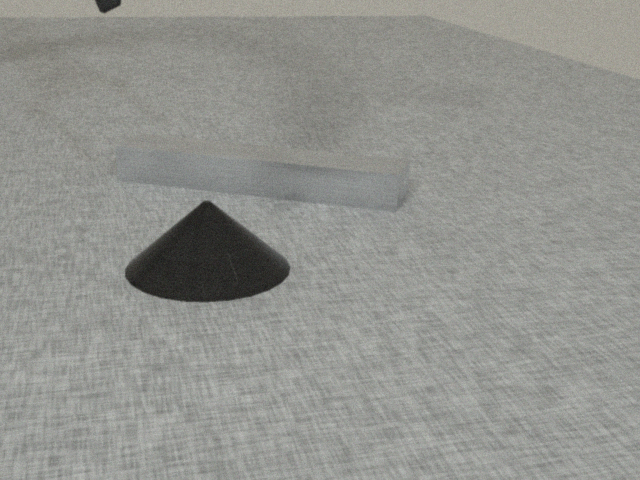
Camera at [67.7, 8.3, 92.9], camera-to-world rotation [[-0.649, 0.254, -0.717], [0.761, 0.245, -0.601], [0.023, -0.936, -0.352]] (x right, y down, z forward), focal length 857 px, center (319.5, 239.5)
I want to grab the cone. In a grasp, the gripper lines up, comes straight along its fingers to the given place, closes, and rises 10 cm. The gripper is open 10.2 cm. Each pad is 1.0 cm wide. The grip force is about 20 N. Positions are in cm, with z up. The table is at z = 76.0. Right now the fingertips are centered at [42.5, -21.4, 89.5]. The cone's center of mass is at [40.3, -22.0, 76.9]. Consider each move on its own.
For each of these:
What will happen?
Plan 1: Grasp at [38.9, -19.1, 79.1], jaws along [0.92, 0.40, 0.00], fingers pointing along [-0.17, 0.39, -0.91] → The fingers miss it, and close on air.
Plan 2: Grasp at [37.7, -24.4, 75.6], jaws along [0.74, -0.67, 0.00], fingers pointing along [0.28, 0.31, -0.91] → A finger hits the table on the way in.
